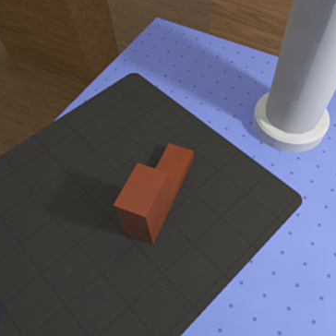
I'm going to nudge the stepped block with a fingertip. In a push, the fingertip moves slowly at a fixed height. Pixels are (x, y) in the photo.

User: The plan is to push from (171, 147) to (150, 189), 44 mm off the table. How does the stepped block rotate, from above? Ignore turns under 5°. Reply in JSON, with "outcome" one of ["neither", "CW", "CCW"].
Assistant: {"outcome": "neither"}
